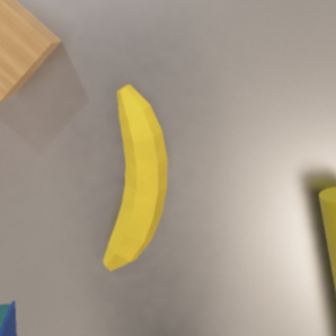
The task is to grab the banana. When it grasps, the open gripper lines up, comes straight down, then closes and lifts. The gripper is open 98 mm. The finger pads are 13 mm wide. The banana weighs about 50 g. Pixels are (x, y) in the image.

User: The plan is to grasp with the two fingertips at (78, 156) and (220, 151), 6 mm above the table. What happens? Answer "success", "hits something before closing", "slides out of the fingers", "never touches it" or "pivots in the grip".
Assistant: success
